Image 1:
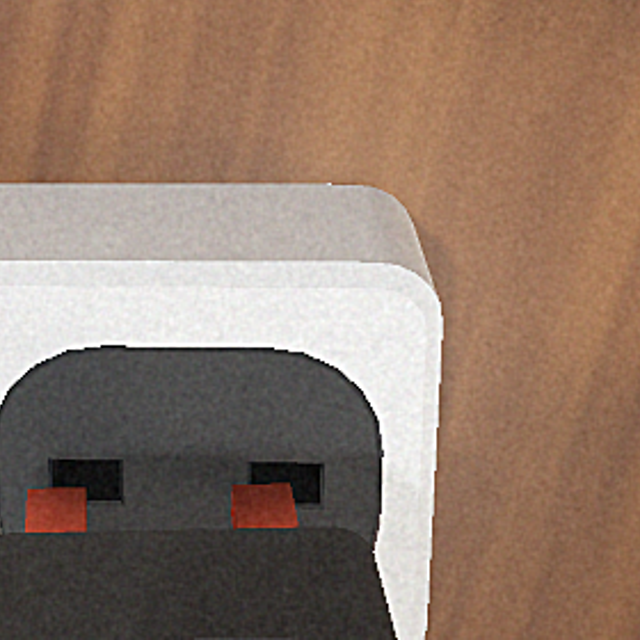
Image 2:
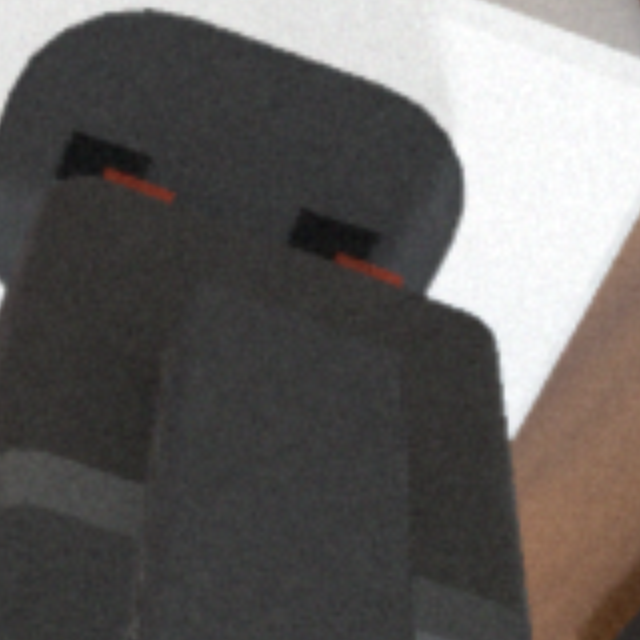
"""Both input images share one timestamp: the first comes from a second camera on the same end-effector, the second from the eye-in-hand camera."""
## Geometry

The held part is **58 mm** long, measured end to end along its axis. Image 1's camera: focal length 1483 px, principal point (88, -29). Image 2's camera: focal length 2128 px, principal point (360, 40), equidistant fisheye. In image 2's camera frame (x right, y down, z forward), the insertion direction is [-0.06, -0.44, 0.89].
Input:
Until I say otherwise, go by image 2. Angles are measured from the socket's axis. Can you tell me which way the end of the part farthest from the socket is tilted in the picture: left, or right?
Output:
Left

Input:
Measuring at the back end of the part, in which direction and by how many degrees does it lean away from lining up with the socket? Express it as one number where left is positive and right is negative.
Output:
+3°

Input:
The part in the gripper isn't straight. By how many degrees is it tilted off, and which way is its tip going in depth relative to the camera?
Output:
2°, tip away from the camera

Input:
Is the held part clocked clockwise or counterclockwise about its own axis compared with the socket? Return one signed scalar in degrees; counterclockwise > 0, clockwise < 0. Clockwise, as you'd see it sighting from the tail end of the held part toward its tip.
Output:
0

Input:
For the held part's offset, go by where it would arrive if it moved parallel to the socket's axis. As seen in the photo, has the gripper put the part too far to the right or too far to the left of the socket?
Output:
It has put it too far to the right.

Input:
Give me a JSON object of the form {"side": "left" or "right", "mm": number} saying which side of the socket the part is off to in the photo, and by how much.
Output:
{"side": "right", "mm": 2.7}

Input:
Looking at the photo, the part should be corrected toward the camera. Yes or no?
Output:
Yes

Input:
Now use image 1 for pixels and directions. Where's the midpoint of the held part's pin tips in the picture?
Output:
(158, 498)

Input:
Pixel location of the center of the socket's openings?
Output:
(185, 484)

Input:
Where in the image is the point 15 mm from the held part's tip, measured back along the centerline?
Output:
(165, 596)

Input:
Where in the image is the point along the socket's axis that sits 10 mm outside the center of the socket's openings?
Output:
(186, 543)

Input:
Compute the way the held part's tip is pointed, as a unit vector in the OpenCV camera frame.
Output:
[0.00, -0.30, 0.95]

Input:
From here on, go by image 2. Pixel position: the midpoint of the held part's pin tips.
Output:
(248, 238)

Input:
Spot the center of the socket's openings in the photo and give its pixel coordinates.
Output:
(218, 209)

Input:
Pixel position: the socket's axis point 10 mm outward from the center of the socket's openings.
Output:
(217, 269)

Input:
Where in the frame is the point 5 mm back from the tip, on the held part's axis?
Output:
(245, 266)

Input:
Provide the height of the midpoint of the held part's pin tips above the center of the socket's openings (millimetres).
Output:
2.9 mm

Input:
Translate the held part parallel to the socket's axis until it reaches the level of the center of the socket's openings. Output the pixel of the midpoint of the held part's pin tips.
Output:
(247, 221)

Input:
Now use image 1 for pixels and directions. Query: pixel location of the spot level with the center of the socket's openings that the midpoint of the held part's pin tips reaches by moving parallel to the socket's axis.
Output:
(159, 482)

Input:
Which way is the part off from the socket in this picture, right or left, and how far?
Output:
Left, 3.0 mm
